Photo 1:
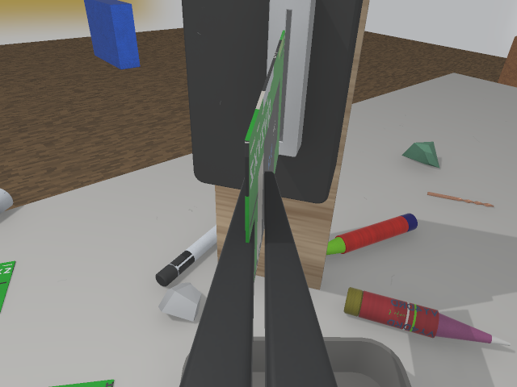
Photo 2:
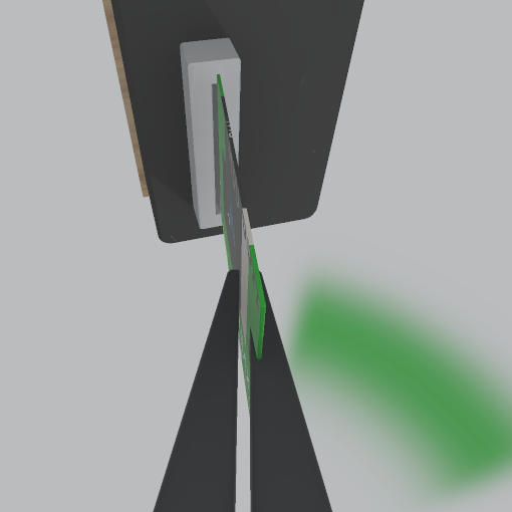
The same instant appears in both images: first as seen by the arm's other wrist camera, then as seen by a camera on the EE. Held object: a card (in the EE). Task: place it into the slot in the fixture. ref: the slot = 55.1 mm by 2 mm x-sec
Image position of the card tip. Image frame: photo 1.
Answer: [280, 98]
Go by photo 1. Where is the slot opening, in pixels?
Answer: [284, 81]
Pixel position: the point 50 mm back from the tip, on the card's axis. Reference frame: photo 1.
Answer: [265, 161]
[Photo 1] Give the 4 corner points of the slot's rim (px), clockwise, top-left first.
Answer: [286, 11], [291, 11], [282, 141], [278, 140]
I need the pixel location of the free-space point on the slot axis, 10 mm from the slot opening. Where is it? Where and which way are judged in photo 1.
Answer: [278, 88]
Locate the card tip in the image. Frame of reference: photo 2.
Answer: [220, 155]
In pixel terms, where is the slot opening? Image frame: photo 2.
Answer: [217, 159]
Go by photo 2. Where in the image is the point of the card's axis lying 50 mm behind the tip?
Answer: [237, 262]
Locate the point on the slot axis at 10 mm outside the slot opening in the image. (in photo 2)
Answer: [224, 177]
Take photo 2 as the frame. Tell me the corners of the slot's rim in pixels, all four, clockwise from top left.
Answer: [212, 86], [218, 85], [220, 213], [216, 214]
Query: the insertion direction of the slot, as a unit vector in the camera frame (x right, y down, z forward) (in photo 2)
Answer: [-0.27, -0.80, 0.54]
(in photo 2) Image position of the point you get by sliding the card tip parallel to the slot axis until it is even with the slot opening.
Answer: [217, 145]
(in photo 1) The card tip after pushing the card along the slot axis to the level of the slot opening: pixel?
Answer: [283, 94]
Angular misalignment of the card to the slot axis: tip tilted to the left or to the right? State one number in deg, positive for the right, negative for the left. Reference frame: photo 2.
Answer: +7
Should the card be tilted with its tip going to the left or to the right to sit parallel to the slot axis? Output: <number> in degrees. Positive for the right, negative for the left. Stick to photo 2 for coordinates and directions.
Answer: -7
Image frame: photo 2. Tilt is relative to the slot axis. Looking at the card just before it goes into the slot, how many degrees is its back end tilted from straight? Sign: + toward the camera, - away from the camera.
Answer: +7°
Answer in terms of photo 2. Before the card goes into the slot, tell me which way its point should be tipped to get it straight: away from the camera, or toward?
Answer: Toward
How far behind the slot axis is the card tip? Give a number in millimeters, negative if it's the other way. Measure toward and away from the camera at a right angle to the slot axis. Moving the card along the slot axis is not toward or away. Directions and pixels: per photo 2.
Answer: -5.3
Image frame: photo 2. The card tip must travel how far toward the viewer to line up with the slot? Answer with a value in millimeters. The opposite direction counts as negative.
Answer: -5.3
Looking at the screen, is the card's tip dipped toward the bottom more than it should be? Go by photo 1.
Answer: No
